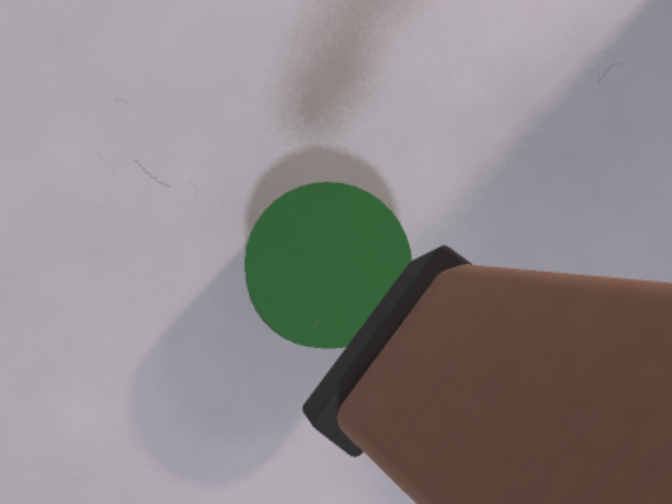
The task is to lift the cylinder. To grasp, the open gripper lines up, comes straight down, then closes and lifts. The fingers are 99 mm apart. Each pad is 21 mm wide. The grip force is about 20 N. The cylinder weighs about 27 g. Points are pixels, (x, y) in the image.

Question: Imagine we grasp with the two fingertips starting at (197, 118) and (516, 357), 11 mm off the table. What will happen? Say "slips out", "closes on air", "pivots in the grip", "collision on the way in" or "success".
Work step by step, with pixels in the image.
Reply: Way in: clear.
The fingers overlap it by 14 mm from their tips.
Width at the pads: 38 mm
Once gripped, the pads press on it head-on.
Weight: about 27 g
Center of mass: (323, 269), 11 mm horizontally from the middle of where it's gripped
The pads can hold that.
Answer: success
